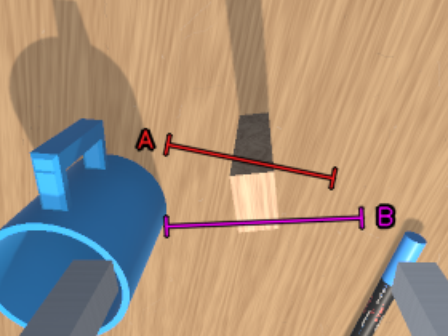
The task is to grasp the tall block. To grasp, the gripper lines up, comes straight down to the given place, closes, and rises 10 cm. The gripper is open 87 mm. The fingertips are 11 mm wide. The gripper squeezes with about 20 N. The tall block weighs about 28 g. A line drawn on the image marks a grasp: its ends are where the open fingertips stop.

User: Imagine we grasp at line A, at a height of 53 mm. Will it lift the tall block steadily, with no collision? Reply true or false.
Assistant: true
